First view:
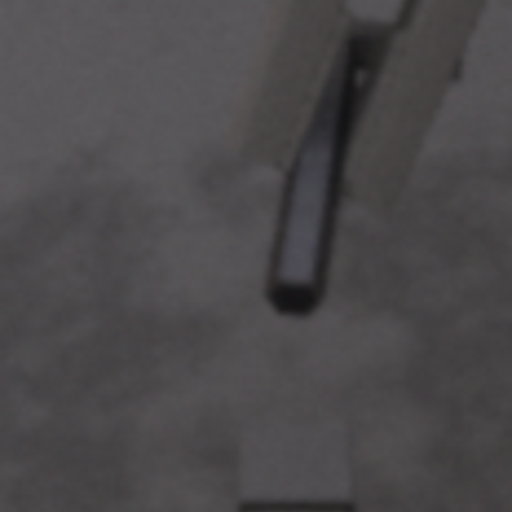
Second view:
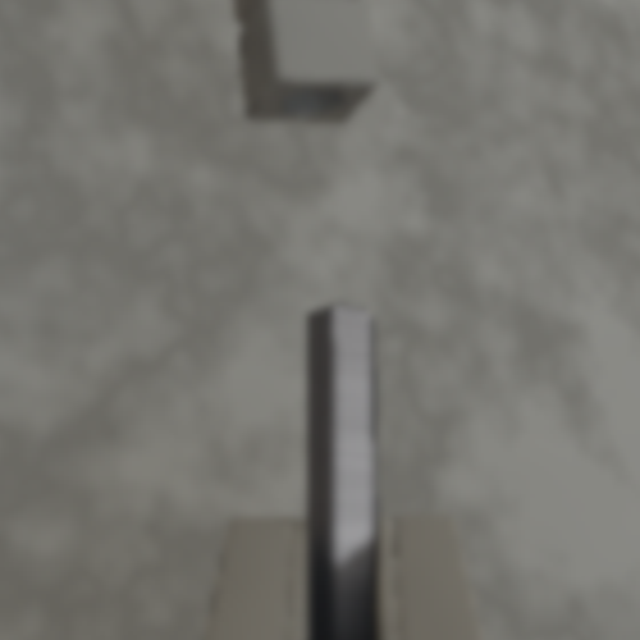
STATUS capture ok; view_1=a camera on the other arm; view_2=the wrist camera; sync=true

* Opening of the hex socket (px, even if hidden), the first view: (295, 457)
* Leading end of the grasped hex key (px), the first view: (293, 299)
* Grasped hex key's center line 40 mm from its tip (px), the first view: (331, 76)
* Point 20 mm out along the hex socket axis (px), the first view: (294, 312)
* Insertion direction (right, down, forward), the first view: [0.02, 0.61, -0.79]
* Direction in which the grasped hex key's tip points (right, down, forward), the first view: [-0.11, 0.60, -0.79]
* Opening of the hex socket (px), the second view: (312, 102)
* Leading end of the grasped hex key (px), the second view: (341, 314)
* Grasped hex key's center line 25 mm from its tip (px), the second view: (343, 585)
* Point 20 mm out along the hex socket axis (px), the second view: (338, 293)
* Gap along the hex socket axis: 22.0 mm
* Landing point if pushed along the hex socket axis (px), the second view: (313, 103)
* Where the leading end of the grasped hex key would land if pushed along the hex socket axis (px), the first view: (294, 458)
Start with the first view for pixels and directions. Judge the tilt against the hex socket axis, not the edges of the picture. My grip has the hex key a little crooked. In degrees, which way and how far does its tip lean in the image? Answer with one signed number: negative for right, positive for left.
7°
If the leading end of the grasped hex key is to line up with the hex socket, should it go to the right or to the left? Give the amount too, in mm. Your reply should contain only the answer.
Right, 0.1 mm
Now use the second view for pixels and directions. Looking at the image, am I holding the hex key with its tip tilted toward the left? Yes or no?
No
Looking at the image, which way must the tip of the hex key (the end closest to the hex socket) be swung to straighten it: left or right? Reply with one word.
left
